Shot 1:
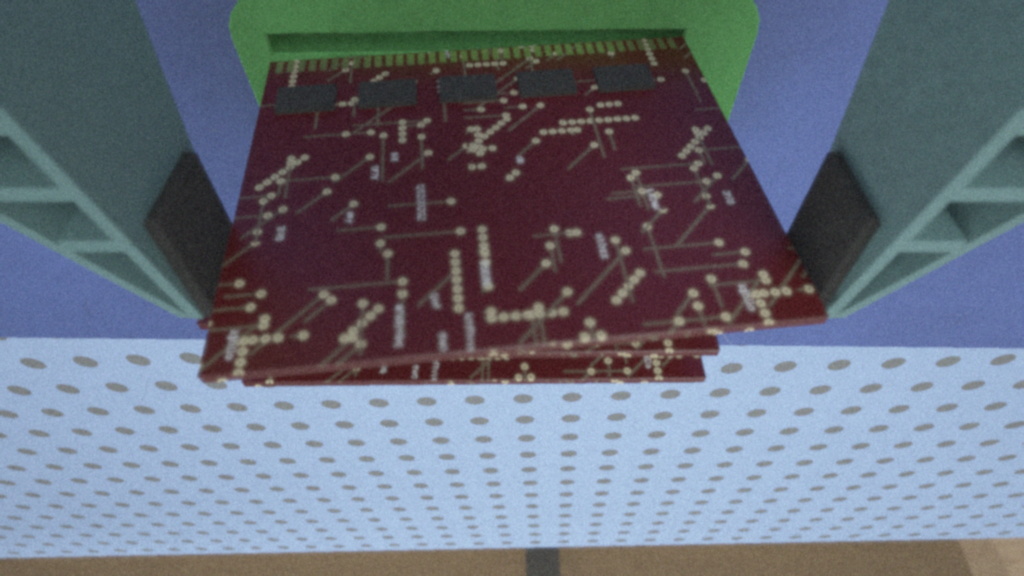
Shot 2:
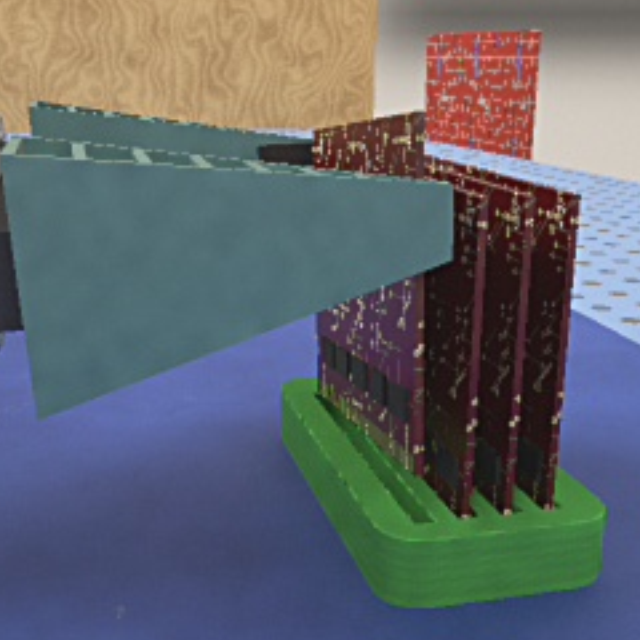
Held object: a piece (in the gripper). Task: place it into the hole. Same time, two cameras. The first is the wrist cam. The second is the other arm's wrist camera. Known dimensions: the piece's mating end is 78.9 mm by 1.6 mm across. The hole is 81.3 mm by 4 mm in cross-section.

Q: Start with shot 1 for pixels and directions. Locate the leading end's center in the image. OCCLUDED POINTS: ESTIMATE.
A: (481, 52)
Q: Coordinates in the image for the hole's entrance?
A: (475, 42)
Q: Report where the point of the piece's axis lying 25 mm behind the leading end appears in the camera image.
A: (493, 135)
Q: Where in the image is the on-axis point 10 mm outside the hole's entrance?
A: (474, 71)
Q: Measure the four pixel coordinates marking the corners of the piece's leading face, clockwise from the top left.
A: (279, 60), (674, 36), (672, 44), (282, 68)
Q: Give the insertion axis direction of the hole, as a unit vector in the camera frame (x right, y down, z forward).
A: [-0.01, -0.79, 0.61]
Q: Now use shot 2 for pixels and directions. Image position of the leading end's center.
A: (361, 427)
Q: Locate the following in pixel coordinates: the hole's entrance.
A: (364, 446)
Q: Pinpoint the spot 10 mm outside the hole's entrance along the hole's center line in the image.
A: (365, 405)
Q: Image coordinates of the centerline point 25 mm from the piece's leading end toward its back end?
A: (360, 318)
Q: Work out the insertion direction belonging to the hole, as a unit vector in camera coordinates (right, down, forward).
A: [-0.01, 0.94, 0.34]
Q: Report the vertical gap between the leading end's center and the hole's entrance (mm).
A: 4.3
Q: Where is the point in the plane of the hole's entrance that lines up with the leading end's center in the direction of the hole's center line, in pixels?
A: (361, 444)
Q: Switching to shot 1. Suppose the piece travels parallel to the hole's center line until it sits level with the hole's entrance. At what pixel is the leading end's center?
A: (482, 39)
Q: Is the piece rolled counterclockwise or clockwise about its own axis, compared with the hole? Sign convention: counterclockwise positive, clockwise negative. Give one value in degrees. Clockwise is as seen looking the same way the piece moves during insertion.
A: -1
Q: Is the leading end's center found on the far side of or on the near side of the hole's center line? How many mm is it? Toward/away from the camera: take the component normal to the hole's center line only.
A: 0.6 mm to the near side
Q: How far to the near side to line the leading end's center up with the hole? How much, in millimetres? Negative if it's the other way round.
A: -0.6
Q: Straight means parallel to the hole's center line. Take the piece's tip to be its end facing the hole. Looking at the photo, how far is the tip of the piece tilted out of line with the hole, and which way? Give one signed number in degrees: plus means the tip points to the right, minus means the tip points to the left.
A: -6°
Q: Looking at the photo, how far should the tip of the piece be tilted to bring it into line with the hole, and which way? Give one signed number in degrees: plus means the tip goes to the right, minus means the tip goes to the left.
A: 6°
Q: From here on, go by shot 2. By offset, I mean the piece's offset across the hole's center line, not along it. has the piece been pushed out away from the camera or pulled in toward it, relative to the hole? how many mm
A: pushed out away from the camera, 1.1 mm
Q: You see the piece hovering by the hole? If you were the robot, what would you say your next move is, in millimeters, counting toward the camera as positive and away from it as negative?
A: +1.1 mm
